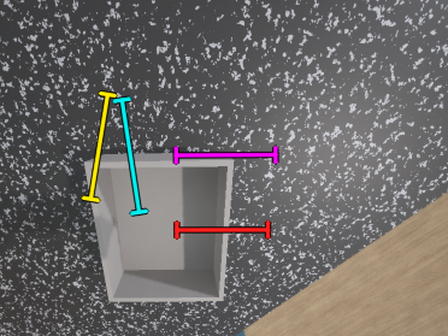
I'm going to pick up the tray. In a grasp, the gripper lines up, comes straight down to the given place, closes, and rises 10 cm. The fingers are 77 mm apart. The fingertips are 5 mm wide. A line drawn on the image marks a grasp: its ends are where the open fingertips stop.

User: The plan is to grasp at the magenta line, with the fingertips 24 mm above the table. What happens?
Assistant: A finger hits the tray on the way in.
